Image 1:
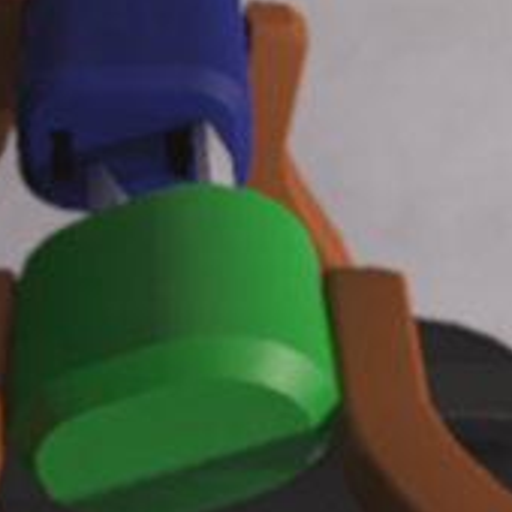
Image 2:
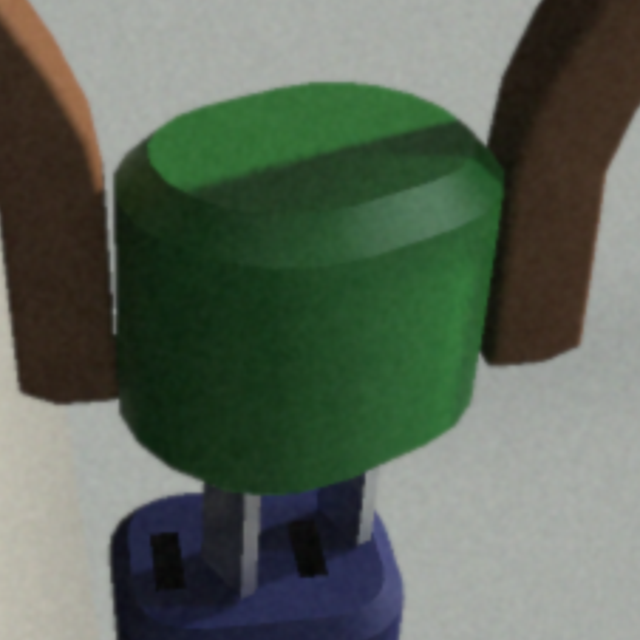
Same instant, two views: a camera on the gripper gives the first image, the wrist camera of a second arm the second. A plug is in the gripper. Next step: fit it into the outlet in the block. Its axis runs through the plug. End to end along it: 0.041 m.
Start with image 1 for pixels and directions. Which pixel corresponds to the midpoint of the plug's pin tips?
[159, 160]

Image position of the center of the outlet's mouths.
[119, 155]

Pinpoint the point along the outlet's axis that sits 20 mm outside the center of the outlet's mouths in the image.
[115, 285]

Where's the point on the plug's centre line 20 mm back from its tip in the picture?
[166, 290]

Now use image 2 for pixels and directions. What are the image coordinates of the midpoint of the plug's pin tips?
[286, 551]

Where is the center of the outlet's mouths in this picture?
[237, 554]

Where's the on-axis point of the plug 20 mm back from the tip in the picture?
[299, 372]

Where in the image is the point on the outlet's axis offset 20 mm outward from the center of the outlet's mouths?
[238, 377]

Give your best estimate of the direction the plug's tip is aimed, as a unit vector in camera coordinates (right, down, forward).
[-0.03, 0.86, 0.50]

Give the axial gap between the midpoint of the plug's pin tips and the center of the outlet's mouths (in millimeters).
0.3

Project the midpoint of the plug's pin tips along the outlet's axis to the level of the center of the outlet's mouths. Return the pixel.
[286, 554]

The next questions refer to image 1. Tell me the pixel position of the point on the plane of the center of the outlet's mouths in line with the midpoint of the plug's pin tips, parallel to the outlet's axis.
[159, 158]

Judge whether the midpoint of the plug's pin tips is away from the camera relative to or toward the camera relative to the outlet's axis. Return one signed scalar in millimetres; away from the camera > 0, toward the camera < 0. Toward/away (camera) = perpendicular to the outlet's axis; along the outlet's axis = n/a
0.4

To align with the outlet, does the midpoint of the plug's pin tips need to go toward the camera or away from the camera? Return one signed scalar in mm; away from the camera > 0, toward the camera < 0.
-0.4

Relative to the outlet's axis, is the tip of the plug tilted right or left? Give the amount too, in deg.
2° left

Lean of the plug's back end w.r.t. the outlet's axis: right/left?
Right

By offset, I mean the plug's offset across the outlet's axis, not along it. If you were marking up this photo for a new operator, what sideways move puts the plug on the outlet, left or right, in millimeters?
Left, 4.4 mm

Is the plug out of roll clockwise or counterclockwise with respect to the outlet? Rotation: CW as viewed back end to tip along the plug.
Counterclockwise

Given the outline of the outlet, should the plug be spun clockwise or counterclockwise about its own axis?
Clockwise

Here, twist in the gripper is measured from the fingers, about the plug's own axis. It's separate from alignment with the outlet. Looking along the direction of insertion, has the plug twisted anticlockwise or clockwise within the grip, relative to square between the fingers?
anticlockwise

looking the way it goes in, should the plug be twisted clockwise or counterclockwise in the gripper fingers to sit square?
clockwise
